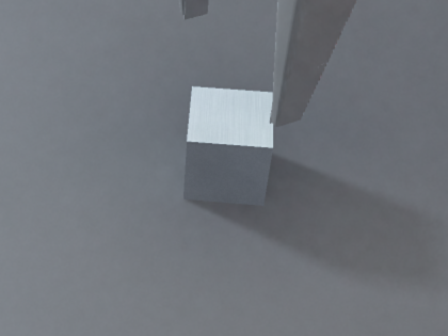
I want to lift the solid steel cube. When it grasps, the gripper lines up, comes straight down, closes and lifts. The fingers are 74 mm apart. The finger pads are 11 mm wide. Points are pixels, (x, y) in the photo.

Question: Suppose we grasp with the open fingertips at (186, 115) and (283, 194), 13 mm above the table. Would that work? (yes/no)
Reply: yes
